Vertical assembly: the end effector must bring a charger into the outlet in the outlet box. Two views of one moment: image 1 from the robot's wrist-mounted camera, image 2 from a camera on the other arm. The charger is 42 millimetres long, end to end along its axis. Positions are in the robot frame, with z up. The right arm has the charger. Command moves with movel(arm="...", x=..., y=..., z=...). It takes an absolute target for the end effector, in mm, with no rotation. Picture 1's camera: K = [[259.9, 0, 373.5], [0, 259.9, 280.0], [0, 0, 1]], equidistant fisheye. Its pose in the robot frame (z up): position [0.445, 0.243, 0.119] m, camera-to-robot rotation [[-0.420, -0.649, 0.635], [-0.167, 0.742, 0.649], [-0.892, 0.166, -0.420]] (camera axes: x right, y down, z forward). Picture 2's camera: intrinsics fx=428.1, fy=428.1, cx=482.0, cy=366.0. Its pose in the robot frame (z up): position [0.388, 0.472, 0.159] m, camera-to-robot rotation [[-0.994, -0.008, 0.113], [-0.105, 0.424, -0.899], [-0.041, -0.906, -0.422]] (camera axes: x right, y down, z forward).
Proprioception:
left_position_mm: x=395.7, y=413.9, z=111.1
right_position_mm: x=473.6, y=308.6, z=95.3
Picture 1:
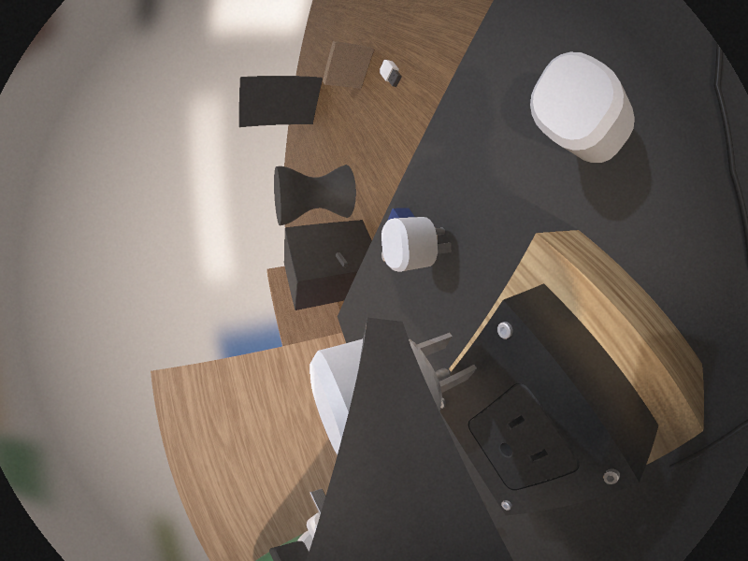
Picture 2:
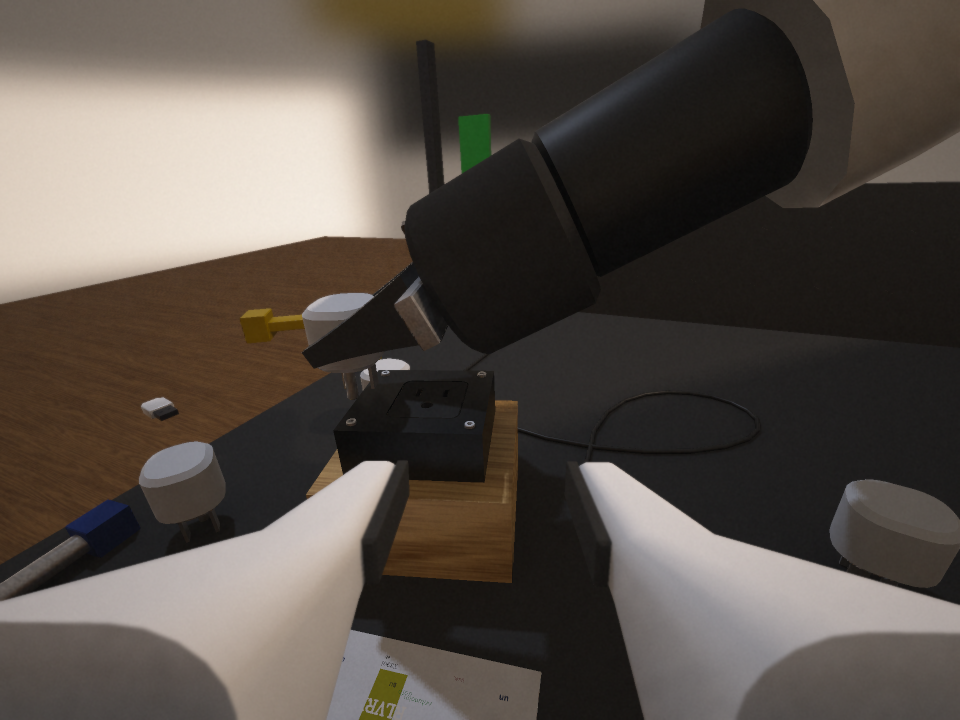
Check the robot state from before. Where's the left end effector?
x=395.7, y=413.9, z=111.1
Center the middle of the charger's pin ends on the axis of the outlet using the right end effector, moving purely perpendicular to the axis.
movel(arm="right", x=440.7, y=308.7, z=95.3)
